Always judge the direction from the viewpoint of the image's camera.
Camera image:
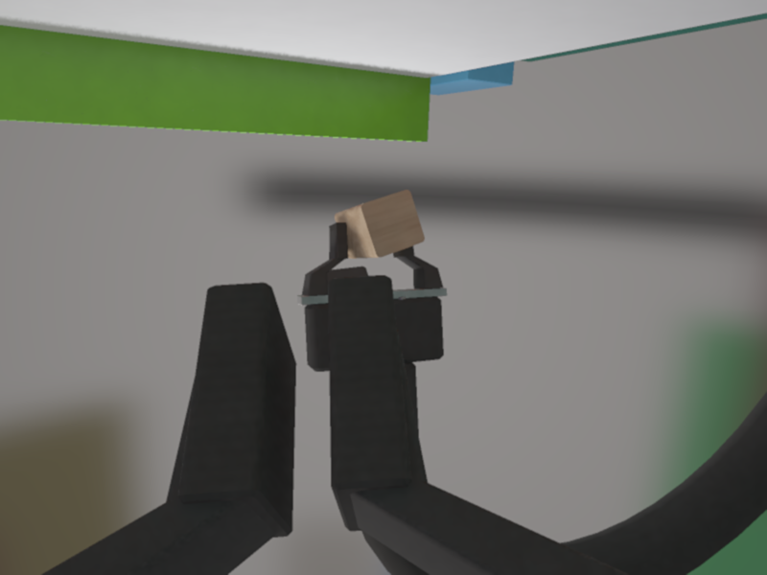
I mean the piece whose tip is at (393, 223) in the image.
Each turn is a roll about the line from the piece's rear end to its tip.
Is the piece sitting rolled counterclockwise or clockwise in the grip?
counterclockwise
